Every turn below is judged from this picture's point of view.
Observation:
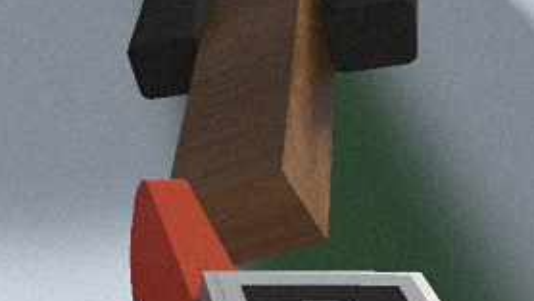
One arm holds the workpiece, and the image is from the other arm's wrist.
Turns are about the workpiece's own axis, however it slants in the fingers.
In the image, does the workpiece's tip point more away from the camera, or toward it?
Toward
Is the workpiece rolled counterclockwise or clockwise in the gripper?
Counterclockwise
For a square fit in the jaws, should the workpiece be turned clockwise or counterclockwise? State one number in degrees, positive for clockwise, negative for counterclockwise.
16
